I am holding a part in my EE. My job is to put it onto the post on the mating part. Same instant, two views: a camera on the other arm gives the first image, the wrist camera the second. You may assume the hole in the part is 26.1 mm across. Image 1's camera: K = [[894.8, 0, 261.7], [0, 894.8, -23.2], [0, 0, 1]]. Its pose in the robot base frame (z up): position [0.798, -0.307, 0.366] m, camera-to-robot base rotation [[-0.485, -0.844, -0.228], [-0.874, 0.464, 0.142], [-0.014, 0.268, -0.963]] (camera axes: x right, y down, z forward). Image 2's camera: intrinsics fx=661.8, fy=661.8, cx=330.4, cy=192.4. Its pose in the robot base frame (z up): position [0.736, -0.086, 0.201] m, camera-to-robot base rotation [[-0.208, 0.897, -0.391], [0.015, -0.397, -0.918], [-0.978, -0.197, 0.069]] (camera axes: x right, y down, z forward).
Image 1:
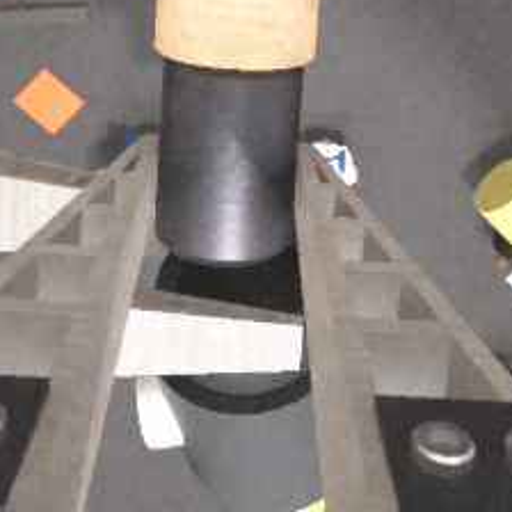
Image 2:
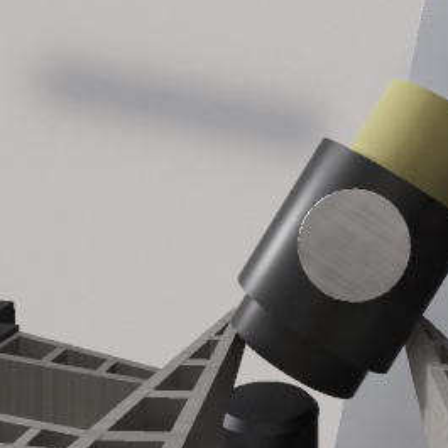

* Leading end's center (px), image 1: x=243, y=279
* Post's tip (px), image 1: x=222, y=241
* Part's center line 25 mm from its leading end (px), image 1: x=260, y=352
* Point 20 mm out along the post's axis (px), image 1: x=216, y=342
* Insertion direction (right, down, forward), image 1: [0.07, -0.99, -0.11]
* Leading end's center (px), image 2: x=292, y=356
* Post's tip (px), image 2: x=266, y=400
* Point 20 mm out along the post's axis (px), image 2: x=266, y=321
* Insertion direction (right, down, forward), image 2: [-0.02, 0.99, 0.15]
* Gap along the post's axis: 10 mm
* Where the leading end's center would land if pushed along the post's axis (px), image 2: x=291, y=393
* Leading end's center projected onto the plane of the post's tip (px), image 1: x=246, y=231

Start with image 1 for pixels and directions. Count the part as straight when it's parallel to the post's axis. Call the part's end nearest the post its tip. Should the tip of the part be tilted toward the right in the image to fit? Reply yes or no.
yes

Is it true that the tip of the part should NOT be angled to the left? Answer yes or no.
yes

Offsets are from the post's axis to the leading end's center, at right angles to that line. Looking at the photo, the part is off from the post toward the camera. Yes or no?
No

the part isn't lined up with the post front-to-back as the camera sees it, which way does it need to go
forward, toward the camera

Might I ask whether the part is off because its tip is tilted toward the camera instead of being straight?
Yes

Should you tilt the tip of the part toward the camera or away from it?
away

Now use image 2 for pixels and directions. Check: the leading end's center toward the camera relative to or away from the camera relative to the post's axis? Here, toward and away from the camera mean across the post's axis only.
Away

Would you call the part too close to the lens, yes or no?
No
